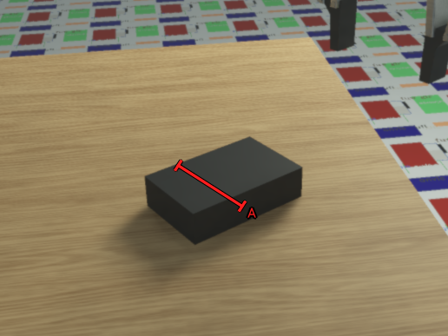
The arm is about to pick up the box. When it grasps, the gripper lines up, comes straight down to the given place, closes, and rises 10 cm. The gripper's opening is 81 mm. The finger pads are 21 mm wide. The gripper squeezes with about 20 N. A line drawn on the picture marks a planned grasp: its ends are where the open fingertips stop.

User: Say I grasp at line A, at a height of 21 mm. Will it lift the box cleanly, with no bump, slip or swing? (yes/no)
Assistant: yes
